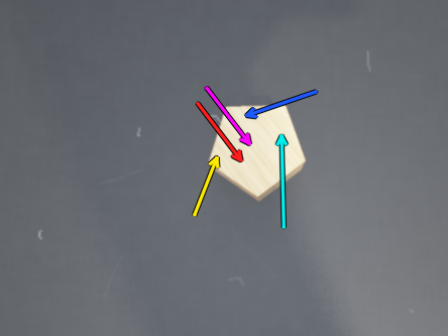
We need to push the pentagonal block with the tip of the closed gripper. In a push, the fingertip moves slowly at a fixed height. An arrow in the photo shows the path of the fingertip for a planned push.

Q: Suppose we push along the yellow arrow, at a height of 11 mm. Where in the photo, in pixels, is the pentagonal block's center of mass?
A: (257, 152)

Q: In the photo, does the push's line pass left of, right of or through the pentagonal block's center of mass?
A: Left of it

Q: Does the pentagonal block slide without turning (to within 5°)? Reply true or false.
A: false
